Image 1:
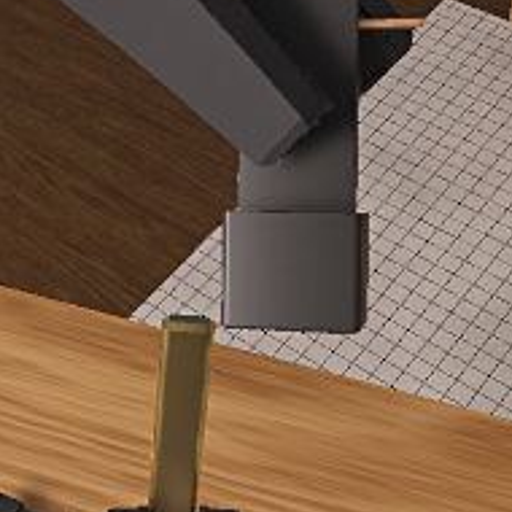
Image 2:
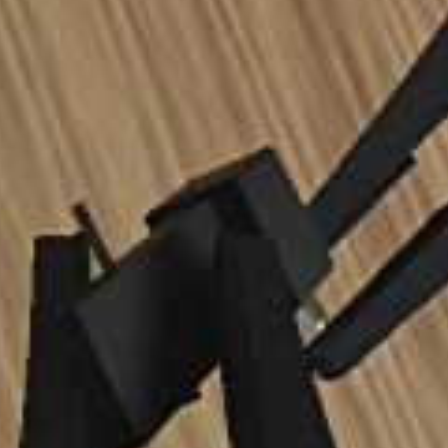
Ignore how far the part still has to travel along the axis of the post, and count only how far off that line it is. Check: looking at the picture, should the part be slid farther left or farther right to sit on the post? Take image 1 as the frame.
Farther left
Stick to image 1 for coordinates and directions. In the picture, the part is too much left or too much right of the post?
Too much right
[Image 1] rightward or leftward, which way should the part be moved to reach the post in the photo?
leftward
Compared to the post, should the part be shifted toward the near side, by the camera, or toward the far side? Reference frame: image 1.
Toward the far side, 6.1 mm.
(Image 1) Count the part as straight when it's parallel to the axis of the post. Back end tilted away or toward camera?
away
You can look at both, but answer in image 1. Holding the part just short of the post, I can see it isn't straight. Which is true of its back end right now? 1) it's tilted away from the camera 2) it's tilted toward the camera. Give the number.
1
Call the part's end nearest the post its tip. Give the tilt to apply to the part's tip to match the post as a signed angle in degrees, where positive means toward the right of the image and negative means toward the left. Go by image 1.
-6°
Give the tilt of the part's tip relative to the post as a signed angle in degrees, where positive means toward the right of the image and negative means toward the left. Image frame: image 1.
+6°
